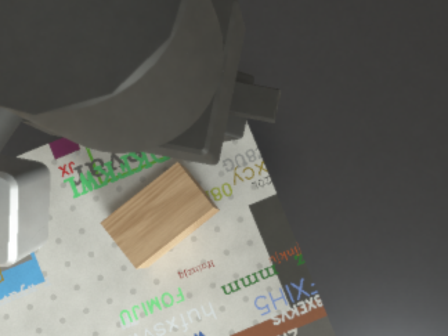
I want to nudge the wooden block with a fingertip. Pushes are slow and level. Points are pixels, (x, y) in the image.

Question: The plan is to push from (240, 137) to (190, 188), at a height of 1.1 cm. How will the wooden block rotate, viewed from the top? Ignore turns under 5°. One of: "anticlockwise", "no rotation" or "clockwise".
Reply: no rotation
